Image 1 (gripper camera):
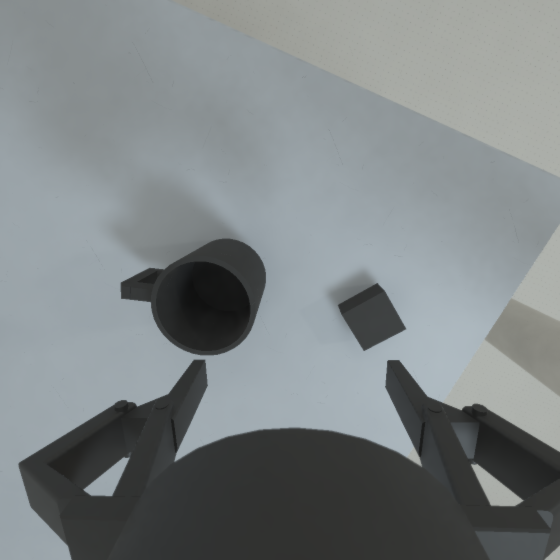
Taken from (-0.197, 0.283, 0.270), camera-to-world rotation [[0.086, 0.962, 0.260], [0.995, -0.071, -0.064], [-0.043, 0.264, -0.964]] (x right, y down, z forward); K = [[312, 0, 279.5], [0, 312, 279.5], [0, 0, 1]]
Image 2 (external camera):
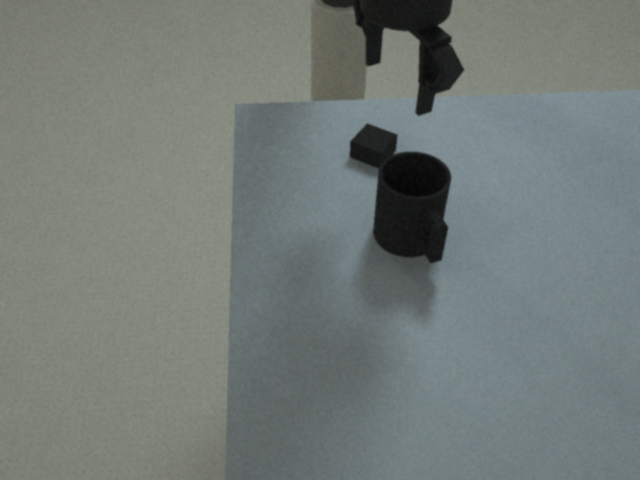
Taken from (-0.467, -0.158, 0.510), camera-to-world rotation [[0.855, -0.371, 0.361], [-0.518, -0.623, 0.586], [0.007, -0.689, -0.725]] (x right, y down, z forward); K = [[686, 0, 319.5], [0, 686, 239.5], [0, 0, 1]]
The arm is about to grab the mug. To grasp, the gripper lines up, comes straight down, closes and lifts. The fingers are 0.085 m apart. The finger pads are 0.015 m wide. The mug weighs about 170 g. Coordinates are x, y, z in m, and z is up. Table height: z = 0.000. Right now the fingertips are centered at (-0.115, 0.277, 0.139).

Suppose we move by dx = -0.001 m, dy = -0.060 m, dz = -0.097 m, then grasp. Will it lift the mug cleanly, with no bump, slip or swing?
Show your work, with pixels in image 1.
Open fingertips: (164, 308) and (272, 307)
Their height above the table: 0.041 m
Way in: clear.
The fingers overlap it by 0.038 m from their tips.
Width at the pads: 0.067 m
Once gripped, the pads press on it about 10° from head-on.
Weight: about 170 g
Center of mass: (211, 287), 0.016 m horizontally from the middle of where it's gripped
The pads can hold that.
Answer: Yes
